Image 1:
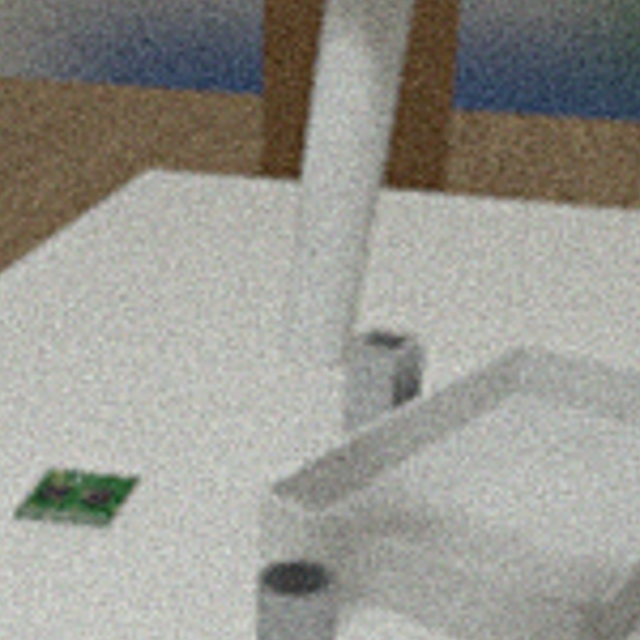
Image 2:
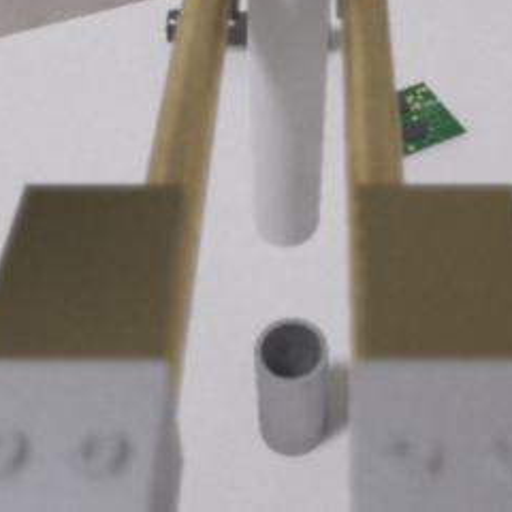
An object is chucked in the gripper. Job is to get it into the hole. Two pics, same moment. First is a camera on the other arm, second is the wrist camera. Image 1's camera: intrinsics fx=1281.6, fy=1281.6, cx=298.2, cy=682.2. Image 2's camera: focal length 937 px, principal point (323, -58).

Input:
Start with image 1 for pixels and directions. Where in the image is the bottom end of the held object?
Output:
(313, 353)
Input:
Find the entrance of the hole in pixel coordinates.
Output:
(297, 578)
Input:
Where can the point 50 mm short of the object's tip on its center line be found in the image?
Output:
(355, 94)
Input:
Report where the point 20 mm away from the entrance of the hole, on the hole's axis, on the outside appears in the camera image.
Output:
(299, 500)
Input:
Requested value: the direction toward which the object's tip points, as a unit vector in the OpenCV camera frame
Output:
[-0.14, 0.78, 0.61]
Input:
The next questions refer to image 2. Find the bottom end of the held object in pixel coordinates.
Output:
(286, 217)
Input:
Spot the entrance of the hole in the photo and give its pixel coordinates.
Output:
(291, 350)
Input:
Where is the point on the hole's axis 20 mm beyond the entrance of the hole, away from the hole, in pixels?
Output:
(289, 302)
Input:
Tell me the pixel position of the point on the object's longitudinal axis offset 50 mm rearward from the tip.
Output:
(288, 66)
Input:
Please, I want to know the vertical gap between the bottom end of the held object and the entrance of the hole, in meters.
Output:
0.0541 m
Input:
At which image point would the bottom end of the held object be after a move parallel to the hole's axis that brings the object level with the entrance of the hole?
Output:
(291, 359)
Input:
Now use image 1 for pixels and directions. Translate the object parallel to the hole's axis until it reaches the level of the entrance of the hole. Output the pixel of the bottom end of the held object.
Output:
(306, 582)
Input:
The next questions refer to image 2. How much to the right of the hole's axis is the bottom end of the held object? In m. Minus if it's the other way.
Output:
-0.0001
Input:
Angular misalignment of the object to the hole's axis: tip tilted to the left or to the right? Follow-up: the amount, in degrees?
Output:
Left, 1°
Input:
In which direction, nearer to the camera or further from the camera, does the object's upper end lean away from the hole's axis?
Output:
Nearer
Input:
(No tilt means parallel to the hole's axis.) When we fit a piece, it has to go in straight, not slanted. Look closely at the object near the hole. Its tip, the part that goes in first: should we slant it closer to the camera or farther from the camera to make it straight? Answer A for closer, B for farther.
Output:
A
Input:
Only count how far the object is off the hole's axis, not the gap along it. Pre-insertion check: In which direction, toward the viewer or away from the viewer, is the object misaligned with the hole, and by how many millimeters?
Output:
Toward the viewer, 2.7 mm
